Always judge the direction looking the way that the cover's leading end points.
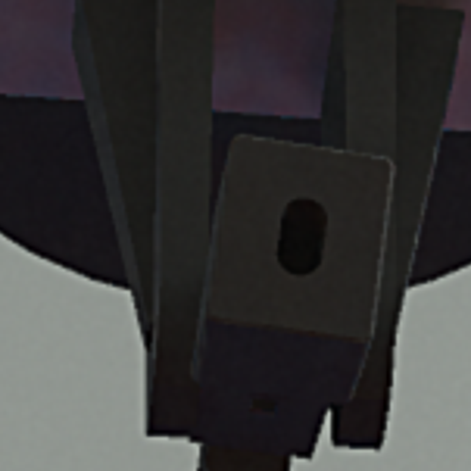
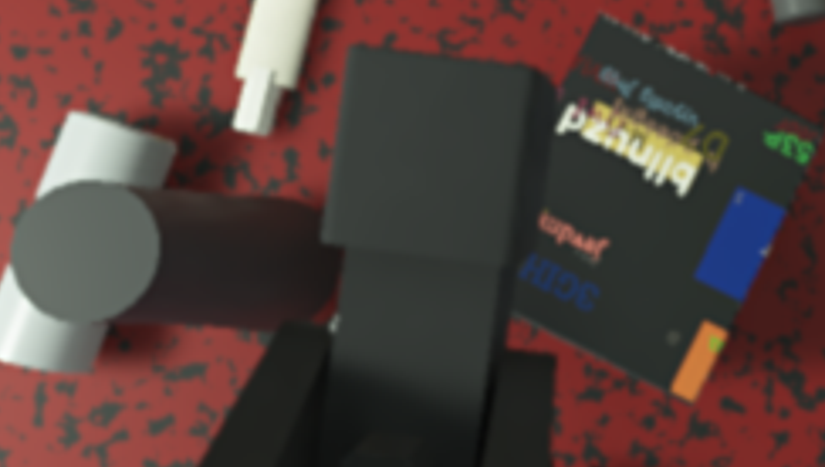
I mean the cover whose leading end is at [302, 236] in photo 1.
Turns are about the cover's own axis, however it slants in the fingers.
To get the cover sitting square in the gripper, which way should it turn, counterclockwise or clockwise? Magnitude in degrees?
Clockwise, 5 degrees

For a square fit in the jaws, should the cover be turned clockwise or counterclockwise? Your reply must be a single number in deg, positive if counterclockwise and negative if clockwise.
-5
